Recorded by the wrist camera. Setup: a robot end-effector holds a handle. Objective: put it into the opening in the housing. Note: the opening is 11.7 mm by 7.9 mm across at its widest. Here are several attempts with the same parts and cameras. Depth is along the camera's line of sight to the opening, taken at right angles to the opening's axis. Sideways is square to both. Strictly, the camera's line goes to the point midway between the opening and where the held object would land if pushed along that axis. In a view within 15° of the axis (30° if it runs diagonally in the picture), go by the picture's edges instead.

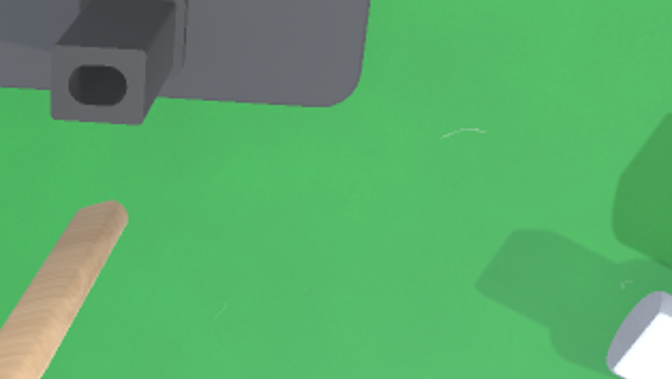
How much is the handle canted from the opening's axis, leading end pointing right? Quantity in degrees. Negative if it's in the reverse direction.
1

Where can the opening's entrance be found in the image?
(97, 85)

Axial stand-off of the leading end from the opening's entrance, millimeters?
66 mm

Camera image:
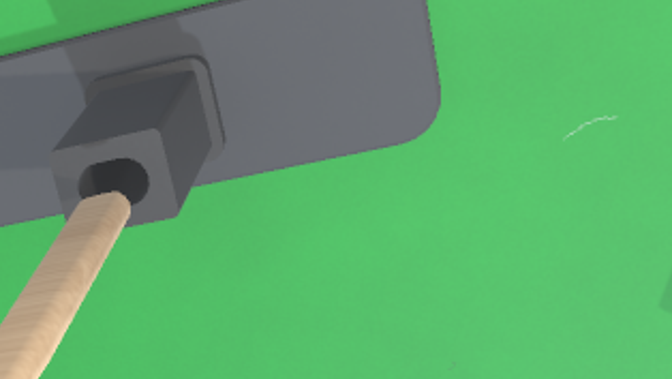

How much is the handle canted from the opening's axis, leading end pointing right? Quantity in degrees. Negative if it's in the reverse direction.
0

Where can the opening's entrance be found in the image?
(113, 184)

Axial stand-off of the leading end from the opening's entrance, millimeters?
7 mm

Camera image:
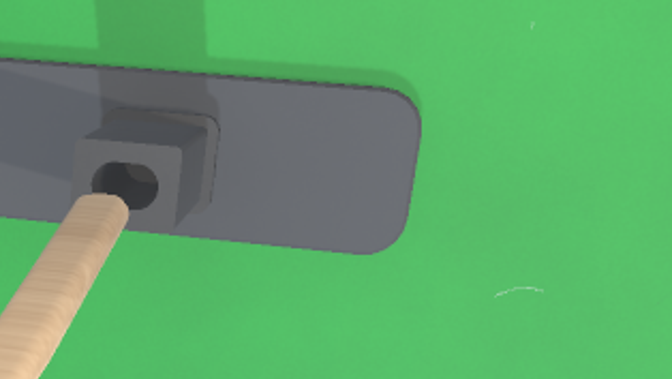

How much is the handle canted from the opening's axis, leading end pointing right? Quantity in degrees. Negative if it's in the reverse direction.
1

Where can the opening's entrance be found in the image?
(124, 186)

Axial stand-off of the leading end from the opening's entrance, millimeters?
Hard to tell when looking along the axis: probably 3 to 31 mm. A look from the side would help.

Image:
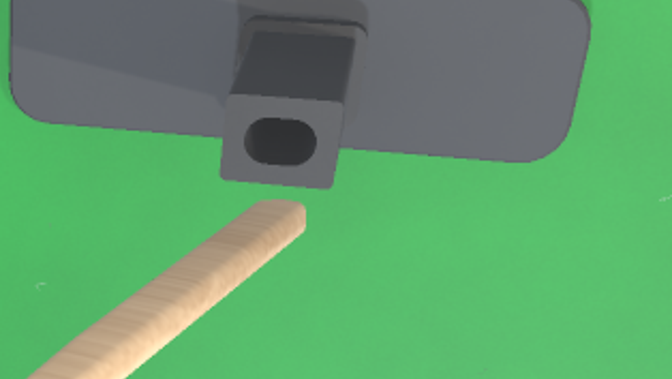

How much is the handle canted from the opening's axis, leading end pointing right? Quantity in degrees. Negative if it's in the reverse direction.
18

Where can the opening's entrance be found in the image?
(280, 142)

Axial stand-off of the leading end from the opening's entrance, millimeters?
28 mm
